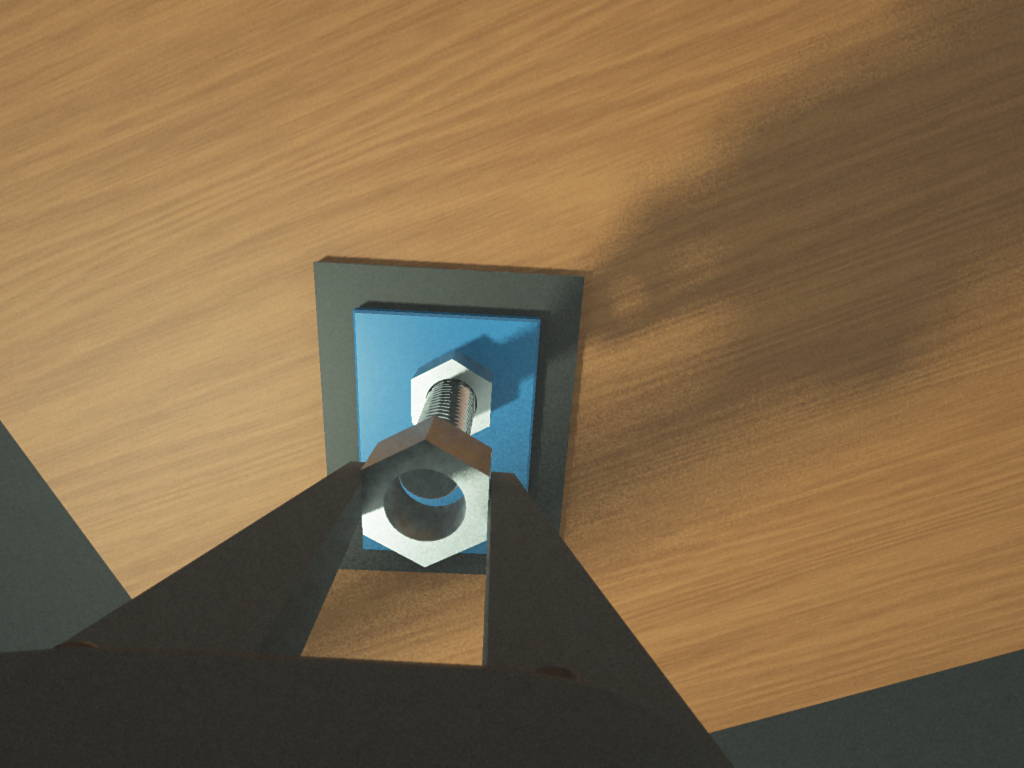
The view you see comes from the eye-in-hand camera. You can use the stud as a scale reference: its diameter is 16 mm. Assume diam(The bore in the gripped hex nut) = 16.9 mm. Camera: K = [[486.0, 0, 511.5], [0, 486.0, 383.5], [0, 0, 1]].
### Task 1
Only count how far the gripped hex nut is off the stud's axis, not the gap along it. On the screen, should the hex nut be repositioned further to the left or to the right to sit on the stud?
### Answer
It should be repositioned further to the left.

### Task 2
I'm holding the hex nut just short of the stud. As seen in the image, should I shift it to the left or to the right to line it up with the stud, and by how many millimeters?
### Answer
To the left, 1.4 mm
